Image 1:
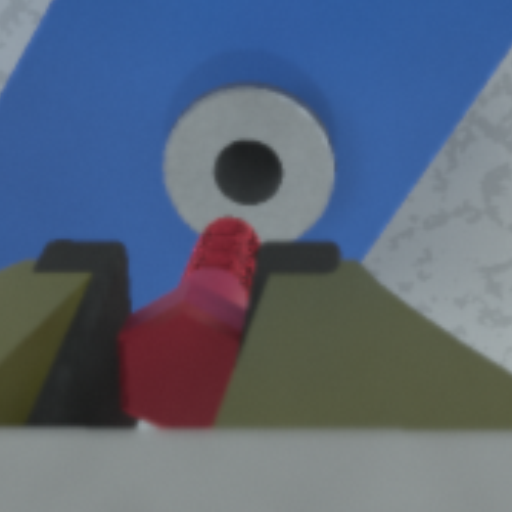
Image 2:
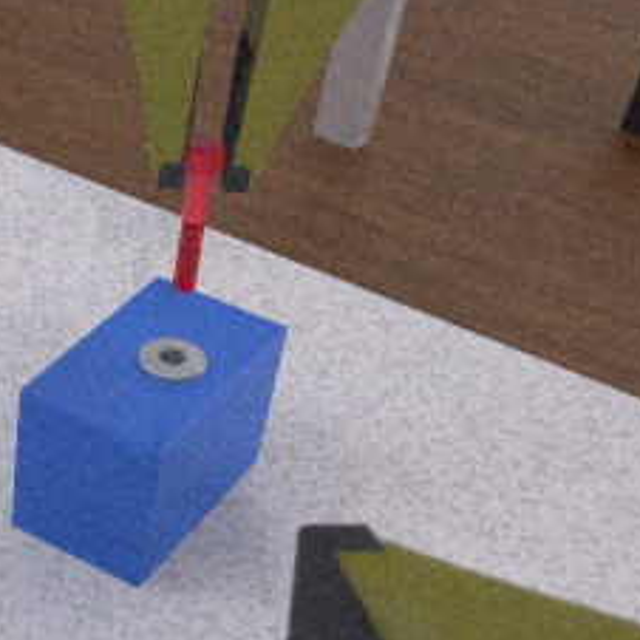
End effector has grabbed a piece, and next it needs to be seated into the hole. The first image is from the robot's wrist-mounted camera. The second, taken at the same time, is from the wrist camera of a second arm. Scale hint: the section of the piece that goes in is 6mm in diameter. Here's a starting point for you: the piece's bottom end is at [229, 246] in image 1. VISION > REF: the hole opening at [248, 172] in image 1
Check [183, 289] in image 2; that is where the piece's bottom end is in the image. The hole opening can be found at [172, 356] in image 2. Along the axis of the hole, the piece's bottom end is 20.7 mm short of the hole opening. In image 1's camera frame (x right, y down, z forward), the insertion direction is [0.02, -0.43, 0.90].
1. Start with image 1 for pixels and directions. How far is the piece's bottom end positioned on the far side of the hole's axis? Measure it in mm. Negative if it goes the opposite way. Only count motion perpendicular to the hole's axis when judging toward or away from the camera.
+0.3
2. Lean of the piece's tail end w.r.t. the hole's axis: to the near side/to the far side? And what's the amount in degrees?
Near side, 7 degrees
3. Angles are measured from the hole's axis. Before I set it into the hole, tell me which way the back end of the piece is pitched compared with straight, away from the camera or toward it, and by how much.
Toward the camera by 7°
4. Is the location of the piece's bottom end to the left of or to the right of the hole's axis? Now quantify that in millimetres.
Left, 0.1 mm
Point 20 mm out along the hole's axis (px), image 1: [231, 241]
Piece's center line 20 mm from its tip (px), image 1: [208, 308]
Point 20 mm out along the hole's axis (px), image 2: [183, 290]
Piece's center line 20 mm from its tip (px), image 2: [195, 211]
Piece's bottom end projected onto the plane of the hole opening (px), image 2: [172, 357]
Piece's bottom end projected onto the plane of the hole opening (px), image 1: [247, 175]
